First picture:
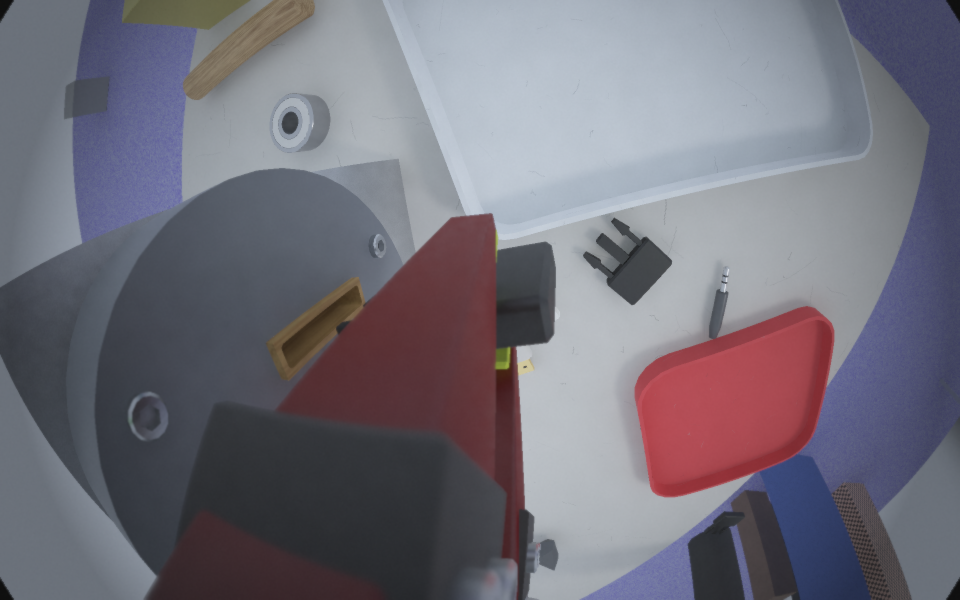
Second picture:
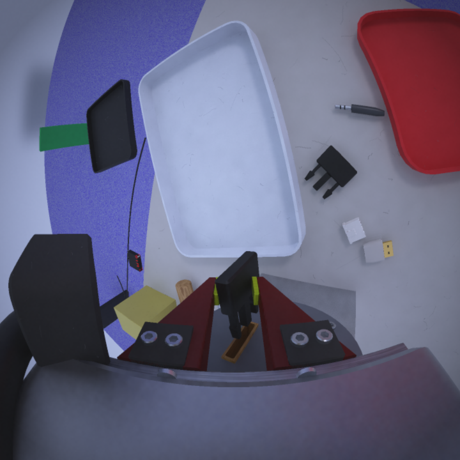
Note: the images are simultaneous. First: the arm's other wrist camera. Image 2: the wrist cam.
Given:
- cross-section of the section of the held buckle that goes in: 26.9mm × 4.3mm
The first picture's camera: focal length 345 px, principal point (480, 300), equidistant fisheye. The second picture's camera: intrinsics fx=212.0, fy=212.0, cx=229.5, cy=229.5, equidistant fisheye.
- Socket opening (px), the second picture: (241, 339)
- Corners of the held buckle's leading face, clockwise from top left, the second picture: (251, 309), (258, 310), (239, 339), (231, 337)
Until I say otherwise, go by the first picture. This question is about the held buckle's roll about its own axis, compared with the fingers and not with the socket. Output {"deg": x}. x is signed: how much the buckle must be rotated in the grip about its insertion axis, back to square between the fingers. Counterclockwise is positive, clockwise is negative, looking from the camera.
{"deg": 28}
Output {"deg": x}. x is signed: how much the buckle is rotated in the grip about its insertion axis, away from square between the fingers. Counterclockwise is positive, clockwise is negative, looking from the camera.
{"deg": -28}
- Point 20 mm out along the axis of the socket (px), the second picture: (241, 313)
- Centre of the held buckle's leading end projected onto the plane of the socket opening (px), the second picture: (246, 332)
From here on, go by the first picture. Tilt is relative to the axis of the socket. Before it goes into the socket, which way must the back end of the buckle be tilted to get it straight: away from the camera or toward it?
The back end must be tilted 3° away from the camera.
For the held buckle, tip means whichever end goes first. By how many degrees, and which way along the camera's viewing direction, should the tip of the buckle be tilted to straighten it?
3° toward the camera
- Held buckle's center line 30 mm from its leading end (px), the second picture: (239, 276)
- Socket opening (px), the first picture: (327, 321)
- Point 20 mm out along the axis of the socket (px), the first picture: (414, 320)
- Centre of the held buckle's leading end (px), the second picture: (246, 323)
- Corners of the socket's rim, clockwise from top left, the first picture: (280, 346), (357, 284), (362, 303), (290, 370)
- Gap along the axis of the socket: 7.6 mm
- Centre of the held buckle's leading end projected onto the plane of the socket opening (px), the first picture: (342, 310)
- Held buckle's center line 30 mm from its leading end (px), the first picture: (515, 286)
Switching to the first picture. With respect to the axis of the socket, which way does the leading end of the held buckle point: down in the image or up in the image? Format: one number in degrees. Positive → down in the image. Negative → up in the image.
6
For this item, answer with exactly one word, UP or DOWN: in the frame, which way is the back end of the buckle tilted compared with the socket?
UP
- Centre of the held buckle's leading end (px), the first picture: (371, 309)
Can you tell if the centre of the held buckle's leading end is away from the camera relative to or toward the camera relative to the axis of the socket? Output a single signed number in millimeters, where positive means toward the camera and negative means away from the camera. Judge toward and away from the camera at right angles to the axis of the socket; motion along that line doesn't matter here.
-5.2
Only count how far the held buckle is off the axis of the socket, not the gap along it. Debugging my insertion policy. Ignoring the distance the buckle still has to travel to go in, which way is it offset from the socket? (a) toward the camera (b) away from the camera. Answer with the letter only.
b
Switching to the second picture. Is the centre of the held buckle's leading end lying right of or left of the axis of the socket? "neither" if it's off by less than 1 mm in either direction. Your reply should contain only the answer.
Right
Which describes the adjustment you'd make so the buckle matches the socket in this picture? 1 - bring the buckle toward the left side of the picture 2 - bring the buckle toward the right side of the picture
1
